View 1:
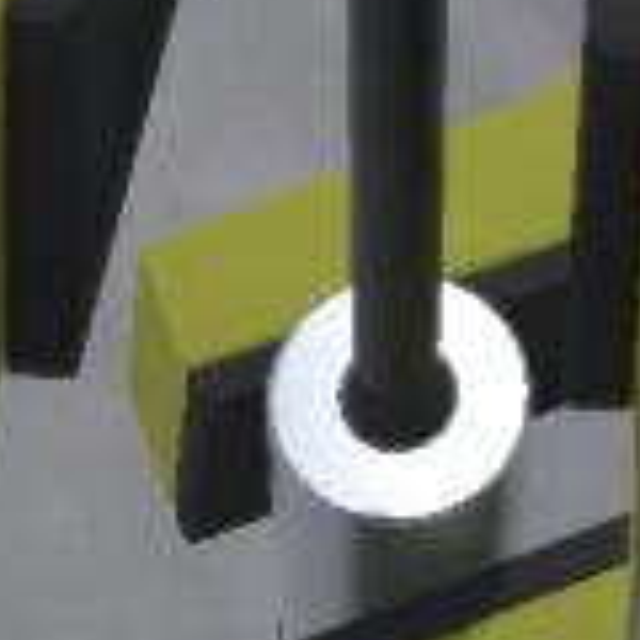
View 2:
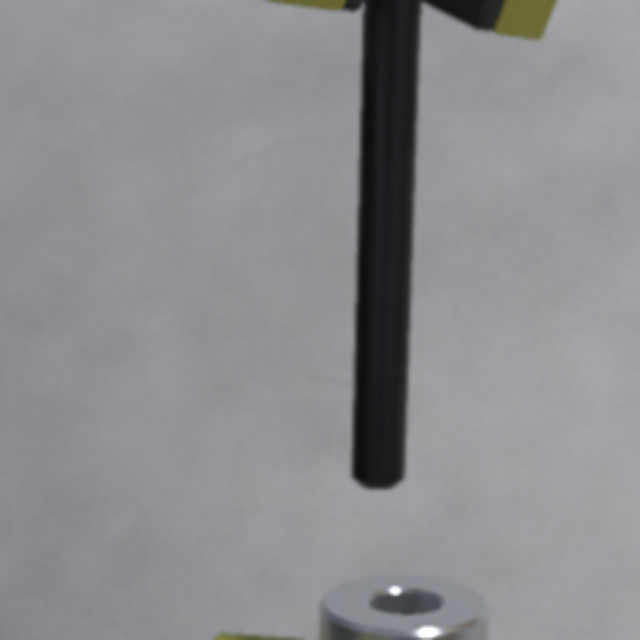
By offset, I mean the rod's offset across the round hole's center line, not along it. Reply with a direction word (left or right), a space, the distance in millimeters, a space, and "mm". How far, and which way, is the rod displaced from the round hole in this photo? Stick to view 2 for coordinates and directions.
left 2.5 mm
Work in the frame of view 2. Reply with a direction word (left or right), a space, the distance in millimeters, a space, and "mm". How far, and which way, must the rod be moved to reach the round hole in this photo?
right 2.5 mm
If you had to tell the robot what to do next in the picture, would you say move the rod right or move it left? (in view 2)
I'd say move it right.
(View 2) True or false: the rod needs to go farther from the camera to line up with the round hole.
False
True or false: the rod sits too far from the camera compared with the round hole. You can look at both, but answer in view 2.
True
